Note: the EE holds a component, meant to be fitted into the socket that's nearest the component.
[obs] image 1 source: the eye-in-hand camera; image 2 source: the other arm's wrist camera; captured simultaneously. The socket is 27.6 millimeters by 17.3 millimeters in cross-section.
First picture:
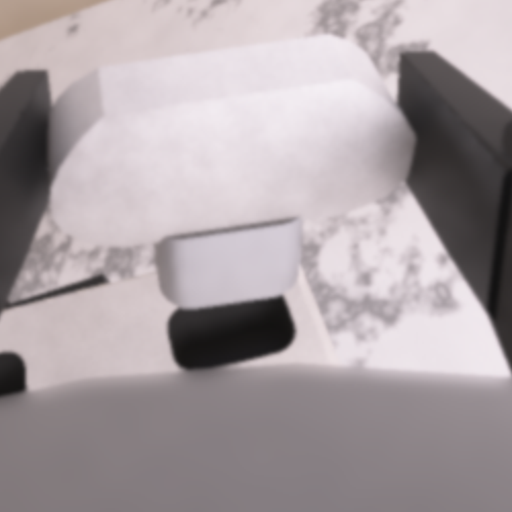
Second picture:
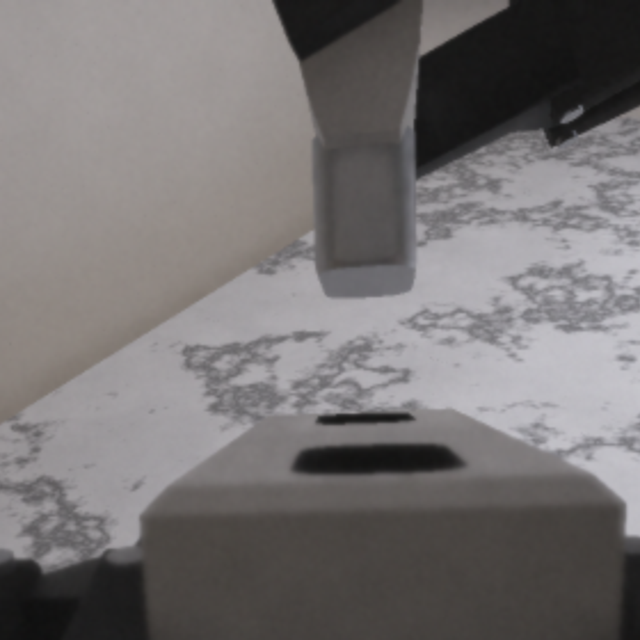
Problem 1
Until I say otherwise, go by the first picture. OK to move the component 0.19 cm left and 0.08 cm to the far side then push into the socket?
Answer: No. Swing the component's tail end 6.7° left, pivoting on its tip. Twist it 2.7° counterclockwise, as seen from its tail end. Then make that move, and push it straight in.
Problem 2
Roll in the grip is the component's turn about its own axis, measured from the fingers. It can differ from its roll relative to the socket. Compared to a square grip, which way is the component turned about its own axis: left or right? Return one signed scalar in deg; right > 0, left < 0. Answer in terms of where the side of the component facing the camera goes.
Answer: 9.0
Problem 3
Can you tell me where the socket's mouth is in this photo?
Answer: (229, 327)
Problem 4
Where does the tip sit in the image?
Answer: (225, 268)
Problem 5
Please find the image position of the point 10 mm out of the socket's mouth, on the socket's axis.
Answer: (224, 303)
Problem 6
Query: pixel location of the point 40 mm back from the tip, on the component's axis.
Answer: (222, 117)
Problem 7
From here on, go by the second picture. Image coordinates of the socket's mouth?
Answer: (364, 417)
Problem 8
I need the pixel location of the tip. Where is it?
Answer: (366, 283)
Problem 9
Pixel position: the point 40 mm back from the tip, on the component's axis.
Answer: (361, 43)
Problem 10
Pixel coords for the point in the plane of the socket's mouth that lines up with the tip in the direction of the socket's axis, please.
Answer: (369, 417)
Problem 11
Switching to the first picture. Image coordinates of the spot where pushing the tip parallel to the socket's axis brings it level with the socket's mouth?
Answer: (239, 329)
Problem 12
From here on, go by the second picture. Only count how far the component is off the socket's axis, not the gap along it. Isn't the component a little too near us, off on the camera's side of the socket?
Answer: No
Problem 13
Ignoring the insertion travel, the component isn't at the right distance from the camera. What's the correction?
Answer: Bring it closer to the camera.
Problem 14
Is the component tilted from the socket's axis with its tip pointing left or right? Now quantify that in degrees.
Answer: right, 0.4°
